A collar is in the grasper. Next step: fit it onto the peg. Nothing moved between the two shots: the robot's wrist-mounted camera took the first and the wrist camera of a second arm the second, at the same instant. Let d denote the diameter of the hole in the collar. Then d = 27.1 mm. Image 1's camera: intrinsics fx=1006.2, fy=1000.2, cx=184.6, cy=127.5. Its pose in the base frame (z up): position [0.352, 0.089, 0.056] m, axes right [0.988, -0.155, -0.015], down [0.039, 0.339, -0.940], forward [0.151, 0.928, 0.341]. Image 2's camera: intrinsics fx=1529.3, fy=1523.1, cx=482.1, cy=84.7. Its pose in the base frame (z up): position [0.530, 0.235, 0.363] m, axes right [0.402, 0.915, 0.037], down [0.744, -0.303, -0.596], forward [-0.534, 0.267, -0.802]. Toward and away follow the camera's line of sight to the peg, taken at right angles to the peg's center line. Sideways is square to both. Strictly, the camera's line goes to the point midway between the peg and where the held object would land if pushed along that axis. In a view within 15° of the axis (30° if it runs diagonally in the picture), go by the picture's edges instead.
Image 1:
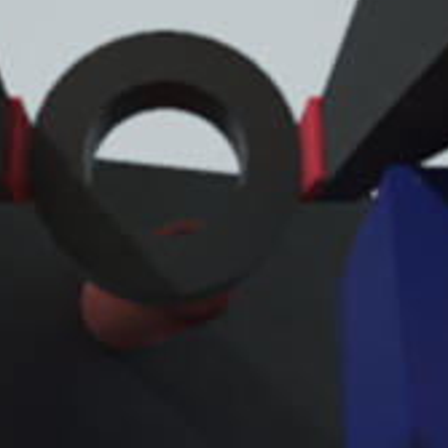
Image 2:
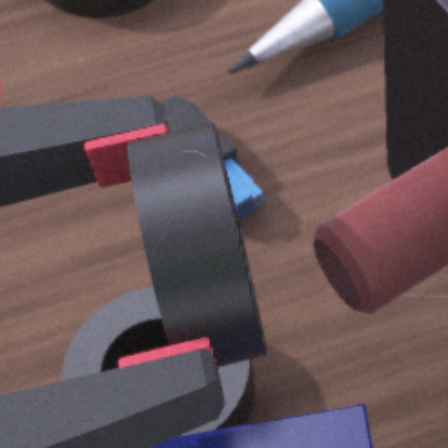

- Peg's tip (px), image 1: [193, 270]
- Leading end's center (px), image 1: [165, 181]
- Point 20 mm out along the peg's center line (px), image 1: [237, 248]
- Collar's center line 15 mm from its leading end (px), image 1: [165, 158]
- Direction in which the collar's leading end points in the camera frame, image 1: [-0.02, 0.30, 0.95]
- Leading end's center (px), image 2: [241, 237]
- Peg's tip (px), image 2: [336, 274]
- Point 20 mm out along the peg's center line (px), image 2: [250, 328]
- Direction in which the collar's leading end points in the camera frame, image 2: [0.96, -0.22, 0.16]
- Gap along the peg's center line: 14 mm
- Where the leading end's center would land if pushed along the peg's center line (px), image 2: [301, 201]
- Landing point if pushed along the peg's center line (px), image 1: [138, 200]
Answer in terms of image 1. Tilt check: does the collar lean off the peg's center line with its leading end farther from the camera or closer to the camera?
Farther
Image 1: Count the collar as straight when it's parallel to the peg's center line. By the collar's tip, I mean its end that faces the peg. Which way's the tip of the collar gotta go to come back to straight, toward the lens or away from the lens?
Toward
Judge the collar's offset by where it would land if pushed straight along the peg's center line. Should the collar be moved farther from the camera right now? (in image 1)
Yes
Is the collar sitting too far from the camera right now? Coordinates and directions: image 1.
No
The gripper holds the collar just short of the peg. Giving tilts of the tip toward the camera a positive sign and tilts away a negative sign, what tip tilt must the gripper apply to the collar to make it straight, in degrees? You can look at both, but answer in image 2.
-13°
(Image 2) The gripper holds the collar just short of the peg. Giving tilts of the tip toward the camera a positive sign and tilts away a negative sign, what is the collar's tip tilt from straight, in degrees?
+13°
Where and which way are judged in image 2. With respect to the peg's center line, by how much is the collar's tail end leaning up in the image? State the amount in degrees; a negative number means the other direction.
18
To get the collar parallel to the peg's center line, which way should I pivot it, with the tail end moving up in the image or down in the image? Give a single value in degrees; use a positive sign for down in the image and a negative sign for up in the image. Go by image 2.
18
